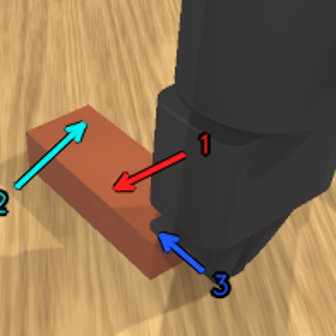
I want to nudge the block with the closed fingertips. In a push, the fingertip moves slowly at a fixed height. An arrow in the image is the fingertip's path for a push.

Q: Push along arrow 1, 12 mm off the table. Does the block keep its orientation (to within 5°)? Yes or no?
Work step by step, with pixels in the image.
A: The push goes from [182, 155] to [117, 187].
In the image, it goes mostly left.
The center of mass is at [117, 185].
The push's line passes through the center of mass.
Pushing left, through the center of mass, slides it with almost no turn.
Answer: Yes
